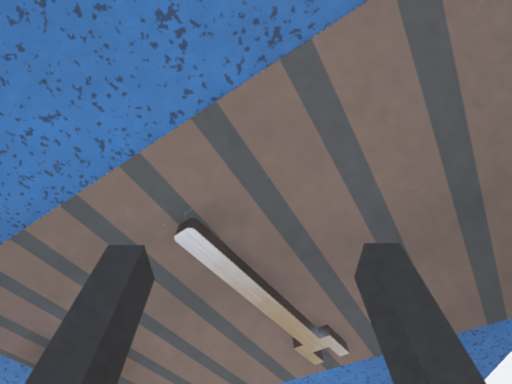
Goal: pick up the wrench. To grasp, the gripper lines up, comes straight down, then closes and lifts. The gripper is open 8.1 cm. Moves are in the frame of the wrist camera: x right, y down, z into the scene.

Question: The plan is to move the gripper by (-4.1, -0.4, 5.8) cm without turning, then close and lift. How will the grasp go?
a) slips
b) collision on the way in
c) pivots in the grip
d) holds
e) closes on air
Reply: c
